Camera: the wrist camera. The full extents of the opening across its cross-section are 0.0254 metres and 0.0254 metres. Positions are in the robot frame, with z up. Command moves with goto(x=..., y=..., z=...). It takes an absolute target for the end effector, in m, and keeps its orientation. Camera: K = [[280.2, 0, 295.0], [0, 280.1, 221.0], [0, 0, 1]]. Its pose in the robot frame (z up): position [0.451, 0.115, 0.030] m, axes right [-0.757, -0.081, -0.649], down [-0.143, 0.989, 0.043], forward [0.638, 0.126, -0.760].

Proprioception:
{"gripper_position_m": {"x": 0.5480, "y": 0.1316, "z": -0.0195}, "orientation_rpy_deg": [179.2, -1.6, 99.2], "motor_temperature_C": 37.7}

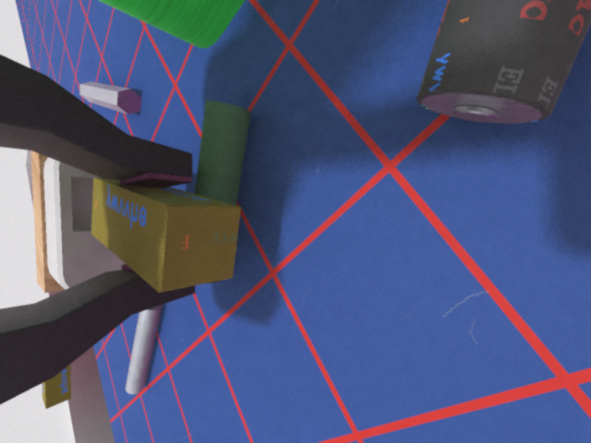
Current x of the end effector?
0.5480

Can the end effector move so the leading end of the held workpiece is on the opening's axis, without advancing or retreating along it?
goto(x=0.5480, y=0.1318, z=-0.0197)

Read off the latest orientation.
[179.2, -1.6, 99.2]
